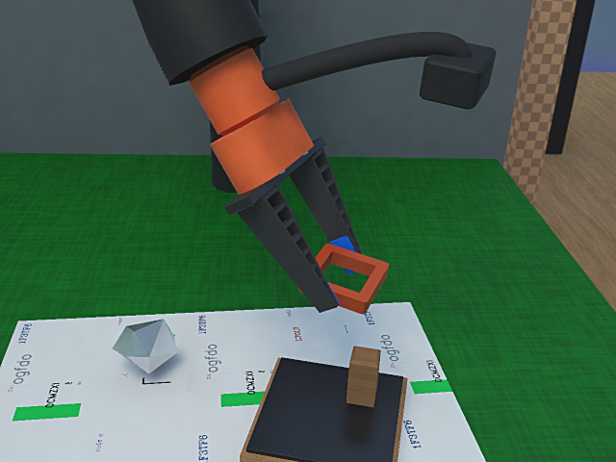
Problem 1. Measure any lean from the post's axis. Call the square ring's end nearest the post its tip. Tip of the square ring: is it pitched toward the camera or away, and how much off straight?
Away, 7°
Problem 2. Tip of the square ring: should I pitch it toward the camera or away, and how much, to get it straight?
Toward, 7°
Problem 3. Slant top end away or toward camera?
away
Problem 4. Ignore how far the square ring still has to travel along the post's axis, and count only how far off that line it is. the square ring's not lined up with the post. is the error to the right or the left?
to the left
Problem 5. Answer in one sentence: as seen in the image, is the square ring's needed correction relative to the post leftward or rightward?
Its needed correction is rightward.
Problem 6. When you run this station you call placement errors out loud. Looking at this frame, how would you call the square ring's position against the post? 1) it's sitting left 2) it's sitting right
1
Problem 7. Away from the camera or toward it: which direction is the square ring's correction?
Away from the camera.
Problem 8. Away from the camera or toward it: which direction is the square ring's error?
Toward the camera.
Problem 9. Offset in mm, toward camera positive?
37.7 mm
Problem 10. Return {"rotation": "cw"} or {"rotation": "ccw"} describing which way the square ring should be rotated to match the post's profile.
{"rotation": "ccw"}
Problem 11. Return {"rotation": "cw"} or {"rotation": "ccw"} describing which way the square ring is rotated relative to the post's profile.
{"rotation": "cw"}
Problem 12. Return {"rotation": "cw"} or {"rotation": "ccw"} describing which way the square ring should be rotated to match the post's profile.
{"rotation": "ccw"}
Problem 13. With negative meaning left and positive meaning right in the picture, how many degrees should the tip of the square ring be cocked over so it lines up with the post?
4°
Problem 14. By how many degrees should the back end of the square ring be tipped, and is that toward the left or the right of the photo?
4°, toward the left.
